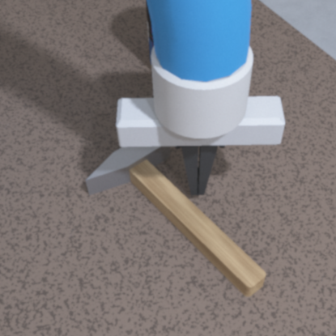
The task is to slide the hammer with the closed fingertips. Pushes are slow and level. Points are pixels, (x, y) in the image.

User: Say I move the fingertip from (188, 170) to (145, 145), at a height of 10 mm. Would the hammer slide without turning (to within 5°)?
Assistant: No
